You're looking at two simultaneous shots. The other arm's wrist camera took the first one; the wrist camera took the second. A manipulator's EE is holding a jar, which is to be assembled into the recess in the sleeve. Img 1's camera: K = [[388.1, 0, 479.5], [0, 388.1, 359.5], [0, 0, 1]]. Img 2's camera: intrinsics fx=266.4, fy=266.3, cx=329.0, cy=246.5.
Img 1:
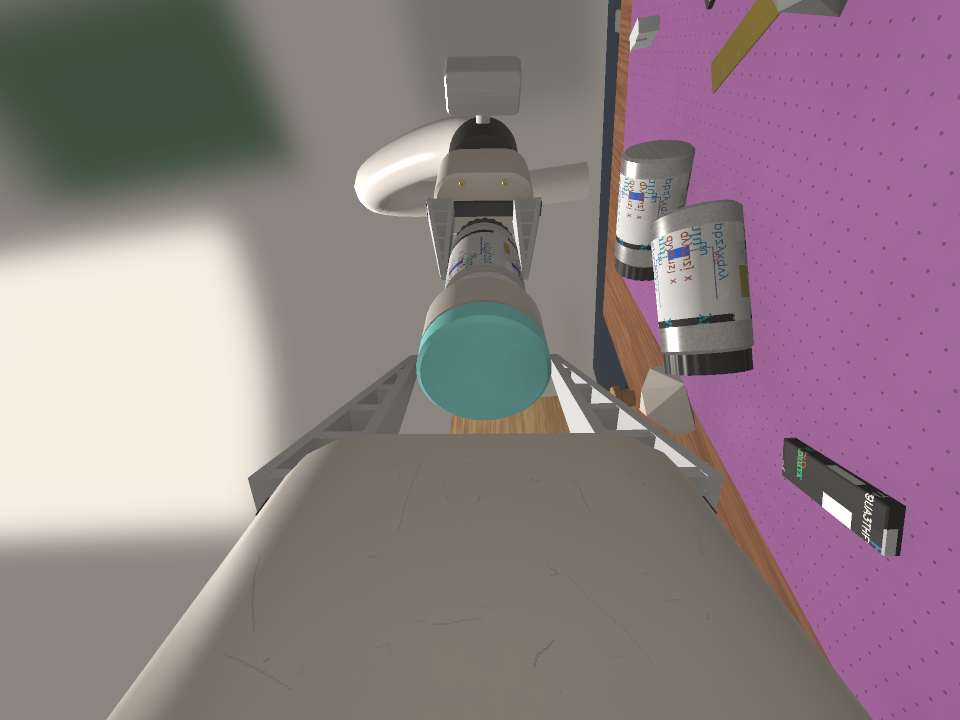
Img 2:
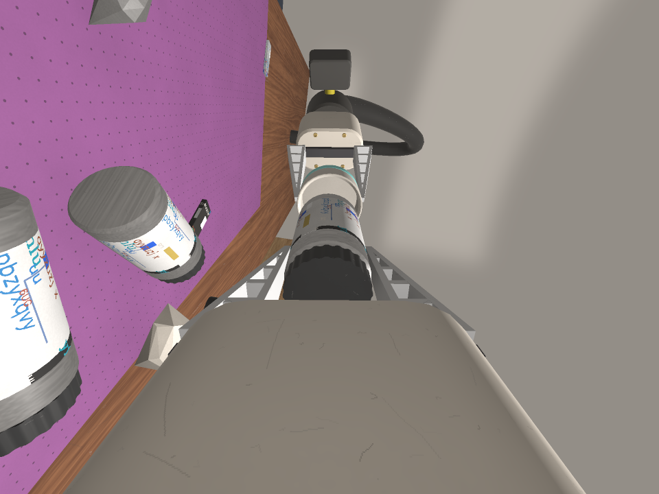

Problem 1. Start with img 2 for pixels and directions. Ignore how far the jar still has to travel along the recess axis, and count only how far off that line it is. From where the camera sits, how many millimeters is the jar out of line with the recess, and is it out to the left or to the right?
0.9 mm, to the left

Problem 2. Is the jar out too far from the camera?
Yes

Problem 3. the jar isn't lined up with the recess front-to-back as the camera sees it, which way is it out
back, away from the camera

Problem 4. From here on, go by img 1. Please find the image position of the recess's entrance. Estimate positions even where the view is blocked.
(483, 330)

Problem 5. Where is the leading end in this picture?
(485, 313)

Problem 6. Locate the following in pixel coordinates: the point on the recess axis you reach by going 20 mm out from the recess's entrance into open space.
(483, 309)

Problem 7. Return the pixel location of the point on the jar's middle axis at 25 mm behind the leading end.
(484, 292)

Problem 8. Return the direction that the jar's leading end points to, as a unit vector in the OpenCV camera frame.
[0.00, 0.61, -0.79]

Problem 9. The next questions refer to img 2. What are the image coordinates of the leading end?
(328, 221)

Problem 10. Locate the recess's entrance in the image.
(329, 206)

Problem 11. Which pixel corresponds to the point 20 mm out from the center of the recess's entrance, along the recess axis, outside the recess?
(329, 215)

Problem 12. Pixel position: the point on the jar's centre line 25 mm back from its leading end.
(328, 235)

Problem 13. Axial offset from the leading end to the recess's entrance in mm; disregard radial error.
23.3 mm

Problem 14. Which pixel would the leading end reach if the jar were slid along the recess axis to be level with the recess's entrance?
(328, 211)

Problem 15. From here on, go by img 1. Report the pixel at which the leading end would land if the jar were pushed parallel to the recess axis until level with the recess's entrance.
(485, 337)

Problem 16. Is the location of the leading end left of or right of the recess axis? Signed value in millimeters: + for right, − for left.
0.9

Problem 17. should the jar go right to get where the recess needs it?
no
